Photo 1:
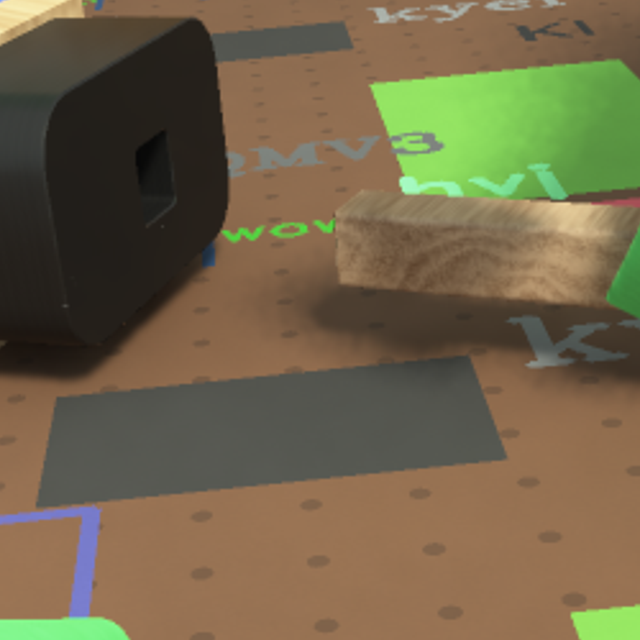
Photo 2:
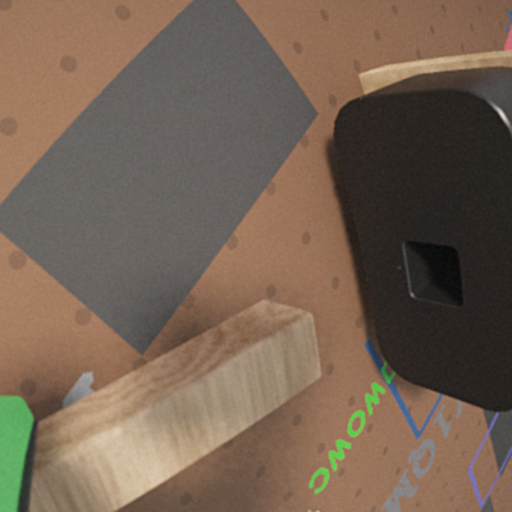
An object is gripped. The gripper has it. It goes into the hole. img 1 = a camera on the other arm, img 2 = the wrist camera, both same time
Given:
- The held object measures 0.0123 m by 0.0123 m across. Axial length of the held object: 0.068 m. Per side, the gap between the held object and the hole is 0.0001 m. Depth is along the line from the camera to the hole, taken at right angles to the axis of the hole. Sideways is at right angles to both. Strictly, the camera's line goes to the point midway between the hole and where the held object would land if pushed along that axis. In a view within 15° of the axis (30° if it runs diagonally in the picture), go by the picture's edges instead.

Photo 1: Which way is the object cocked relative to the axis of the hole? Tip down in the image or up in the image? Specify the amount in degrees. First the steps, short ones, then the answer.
Tip at (350, 237)
30 mm back along its center line: (534, 251)
If it were straight, that would be at (538, 244)
The difference has a component of 6.2 px down in the image
At about 6.71 px/mm, that's 6.2 / 6.71 = 0.9 mm
Its rear end leans asin(0.9 / 30) = 2° that way, so its tip points up in the image
Answer: 2° up
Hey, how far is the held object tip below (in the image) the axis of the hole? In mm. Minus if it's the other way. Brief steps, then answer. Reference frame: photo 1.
Tip at (350, 237), hole at (156, 177)
Gap along the axis ≈ 34.1 mm
Pushed straight in, it lands at (154, 229)
Its miss has a component of 52.3 px down in the image
Scale that way ≈ 6.18 px/mm
Offset = 52.3 / 6.18 = 8.5 mm
Answer: 8.5
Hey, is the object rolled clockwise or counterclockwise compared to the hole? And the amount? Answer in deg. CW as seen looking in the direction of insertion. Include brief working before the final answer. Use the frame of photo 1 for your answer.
Across its tip, its midline runs from (348, 199) to (353, 274)
Matched to the hole, that would run from (348, 200) to (353, 273)
So it's rolled about 1° clockwise
Answer: 1° clockwise
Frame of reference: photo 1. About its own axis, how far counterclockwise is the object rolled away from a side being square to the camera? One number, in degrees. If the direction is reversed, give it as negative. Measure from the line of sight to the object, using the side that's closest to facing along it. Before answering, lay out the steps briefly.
Across its tip, its midline runs from (348, 199) to (353, 274)
Square to the camera, that would run from (353, 198) to (347, 276)
So it's rolled about 21° counterclockwise
Answer: 21
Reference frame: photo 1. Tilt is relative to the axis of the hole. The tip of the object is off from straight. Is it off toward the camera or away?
away
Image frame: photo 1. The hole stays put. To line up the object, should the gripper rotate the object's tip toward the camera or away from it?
Rotate the tip 4° toward the camera.
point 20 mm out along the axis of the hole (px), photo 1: (270, 180)
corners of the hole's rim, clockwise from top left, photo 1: (135, 151), (167, 128), (176, 201), (145, 227)
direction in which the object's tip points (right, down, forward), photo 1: [-0.91, -0.13, 0.39]
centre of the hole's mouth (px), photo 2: (432, 274)
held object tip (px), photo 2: (291, 337)
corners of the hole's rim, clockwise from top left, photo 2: (402, 241), (456, 248), (462, 308), (411, 297)
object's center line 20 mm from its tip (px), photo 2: (199, 394)
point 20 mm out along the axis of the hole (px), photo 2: (379, 323)
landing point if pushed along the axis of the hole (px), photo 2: (398, 253)
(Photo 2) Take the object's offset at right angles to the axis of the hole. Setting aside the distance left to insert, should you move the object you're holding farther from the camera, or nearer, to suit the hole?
Nearer
